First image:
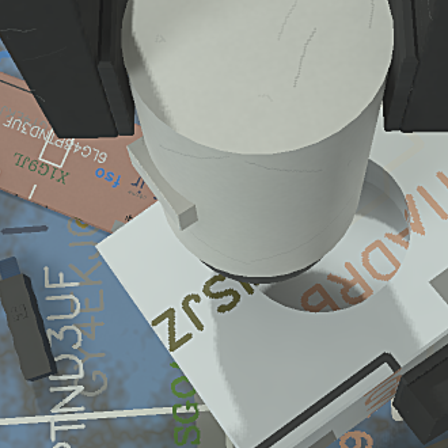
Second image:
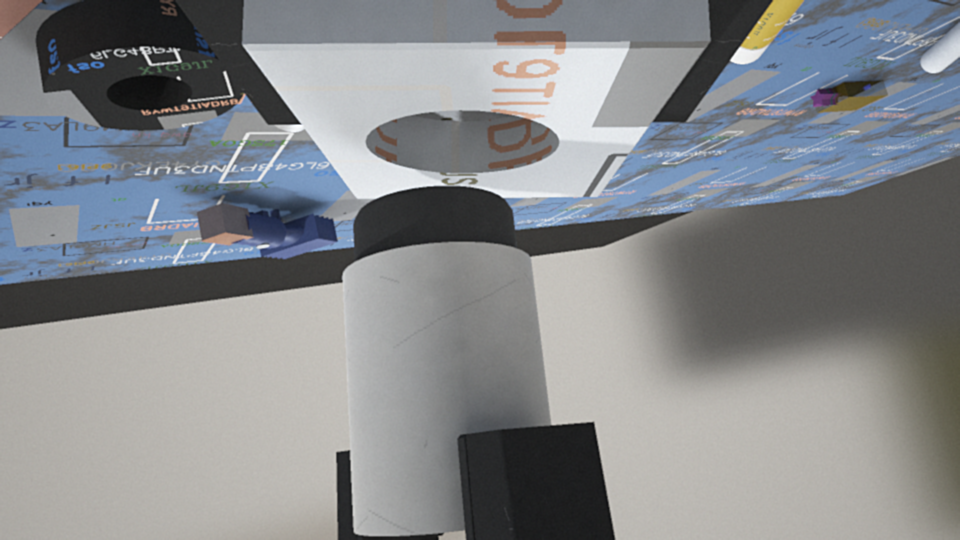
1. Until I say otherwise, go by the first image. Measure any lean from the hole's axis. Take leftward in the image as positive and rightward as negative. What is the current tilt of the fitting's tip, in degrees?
9°
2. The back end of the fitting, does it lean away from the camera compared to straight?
No
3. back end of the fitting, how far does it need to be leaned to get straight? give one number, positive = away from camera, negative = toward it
+2°
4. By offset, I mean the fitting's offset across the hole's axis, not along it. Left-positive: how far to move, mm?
-8.0 mm
